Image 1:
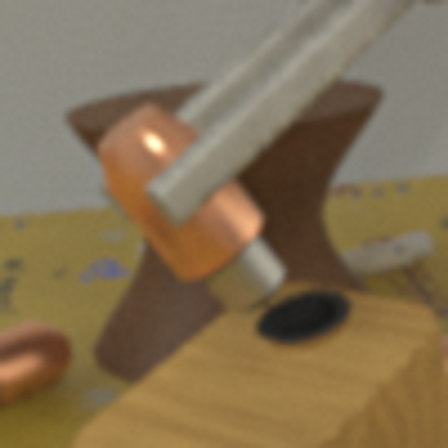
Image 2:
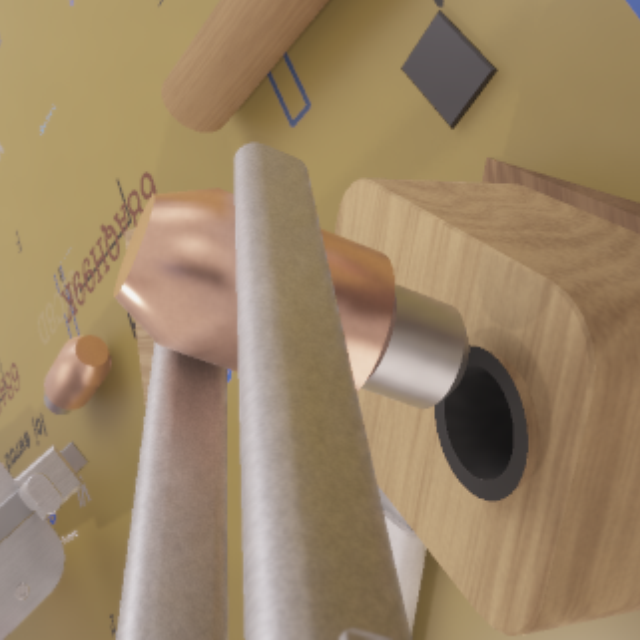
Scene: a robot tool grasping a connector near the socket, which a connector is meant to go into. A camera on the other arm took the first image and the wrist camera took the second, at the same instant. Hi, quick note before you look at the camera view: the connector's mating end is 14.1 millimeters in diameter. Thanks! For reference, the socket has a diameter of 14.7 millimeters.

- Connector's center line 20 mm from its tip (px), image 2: (312, 310)
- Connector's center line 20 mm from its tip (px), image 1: (201, 222)
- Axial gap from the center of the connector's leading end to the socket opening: 4.9 mm
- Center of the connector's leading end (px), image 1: (261, 295)
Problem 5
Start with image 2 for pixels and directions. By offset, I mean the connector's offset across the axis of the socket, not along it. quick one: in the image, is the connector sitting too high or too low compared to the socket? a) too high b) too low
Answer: a
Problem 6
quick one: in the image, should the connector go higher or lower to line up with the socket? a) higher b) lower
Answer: b
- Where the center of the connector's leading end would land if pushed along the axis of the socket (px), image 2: (477, 359)
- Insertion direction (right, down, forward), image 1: [0.22, 0.91, 0.35]
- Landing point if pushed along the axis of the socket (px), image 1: (267, 315)
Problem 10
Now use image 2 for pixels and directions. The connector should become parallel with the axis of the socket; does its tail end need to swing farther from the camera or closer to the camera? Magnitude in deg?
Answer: 2.0° closer
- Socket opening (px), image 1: (303, 316)
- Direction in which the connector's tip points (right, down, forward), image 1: [0.56, 0.78, 0.30]
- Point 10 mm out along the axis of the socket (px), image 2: (412, 426)
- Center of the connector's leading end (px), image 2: (447, 360)
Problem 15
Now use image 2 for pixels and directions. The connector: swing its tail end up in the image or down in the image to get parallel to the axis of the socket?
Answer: Down
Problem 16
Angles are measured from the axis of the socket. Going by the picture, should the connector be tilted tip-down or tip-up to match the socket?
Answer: tip-up
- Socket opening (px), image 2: (477, 421)
